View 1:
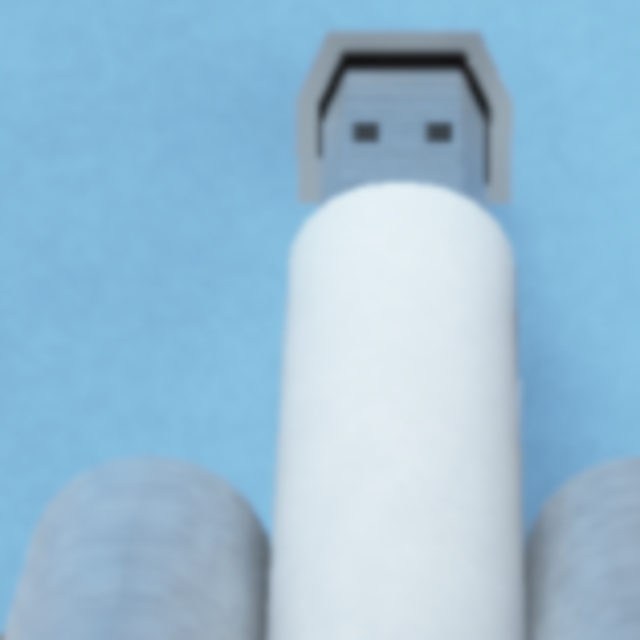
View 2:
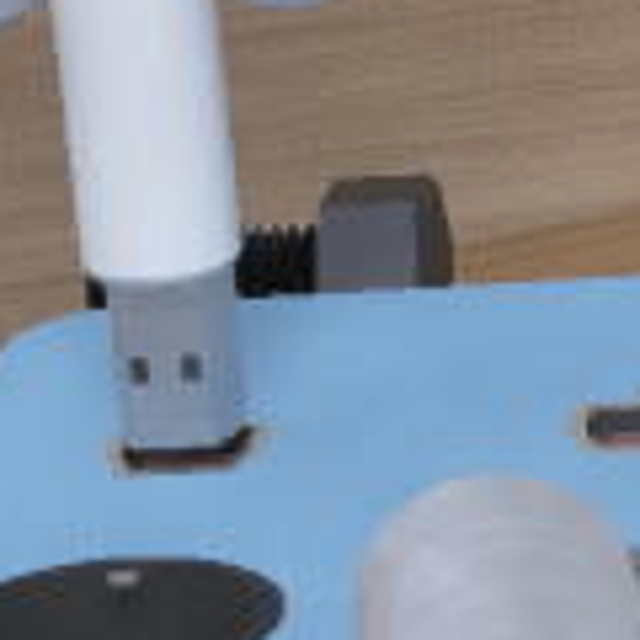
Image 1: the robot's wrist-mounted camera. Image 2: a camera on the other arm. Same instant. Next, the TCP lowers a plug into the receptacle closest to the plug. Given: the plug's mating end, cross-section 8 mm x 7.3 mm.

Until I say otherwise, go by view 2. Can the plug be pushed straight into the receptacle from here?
Yes. It's lined up and straight, so guide it straight in.
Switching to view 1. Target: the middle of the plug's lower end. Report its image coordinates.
[404, 132]
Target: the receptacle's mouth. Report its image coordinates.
[404, 118]
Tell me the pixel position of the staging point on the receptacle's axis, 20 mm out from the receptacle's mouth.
[400, 358]
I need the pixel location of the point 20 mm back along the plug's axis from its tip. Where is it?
[400, 375]
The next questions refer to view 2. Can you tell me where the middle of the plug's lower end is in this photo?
[182, 432]
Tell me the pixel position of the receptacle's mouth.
[184, 449]
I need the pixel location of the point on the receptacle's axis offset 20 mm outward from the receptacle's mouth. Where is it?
[152, 163]
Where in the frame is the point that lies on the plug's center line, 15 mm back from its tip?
[158, 219]
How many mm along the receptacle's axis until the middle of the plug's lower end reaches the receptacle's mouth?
1 mm
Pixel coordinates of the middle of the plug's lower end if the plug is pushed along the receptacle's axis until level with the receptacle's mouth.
[184, 449]
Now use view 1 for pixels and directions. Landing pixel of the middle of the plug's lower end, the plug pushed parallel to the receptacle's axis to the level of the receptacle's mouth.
[404, 119]
